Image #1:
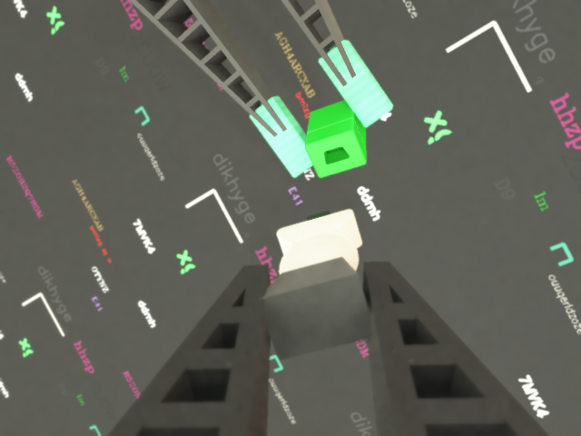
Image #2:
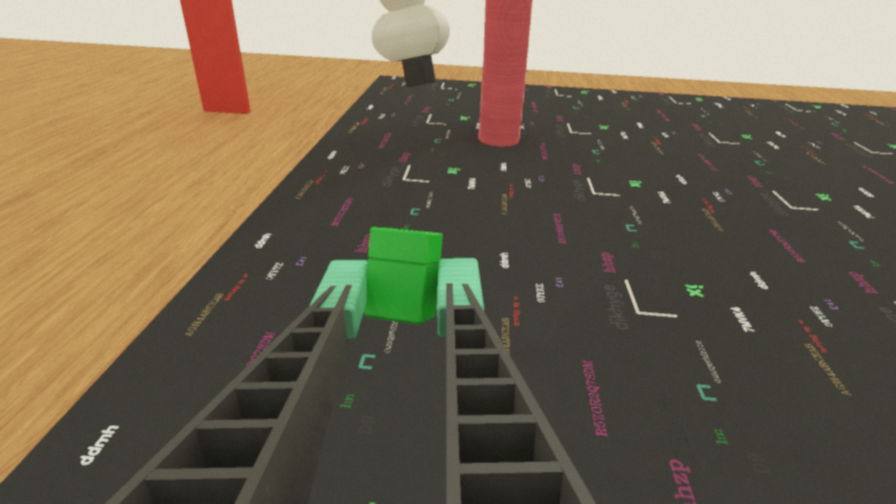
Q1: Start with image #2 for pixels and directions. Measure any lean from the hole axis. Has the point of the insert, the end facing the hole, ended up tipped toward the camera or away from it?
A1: Away from it
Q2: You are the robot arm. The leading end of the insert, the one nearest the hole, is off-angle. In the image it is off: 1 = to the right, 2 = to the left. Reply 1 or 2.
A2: 1
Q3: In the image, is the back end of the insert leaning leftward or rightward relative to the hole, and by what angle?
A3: Leftward, 16°
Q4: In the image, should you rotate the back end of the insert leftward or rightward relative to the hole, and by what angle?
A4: Rightward, 16°
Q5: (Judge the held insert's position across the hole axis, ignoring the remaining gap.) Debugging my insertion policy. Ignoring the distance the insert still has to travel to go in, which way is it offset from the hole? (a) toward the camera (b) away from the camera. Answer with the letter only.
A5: a
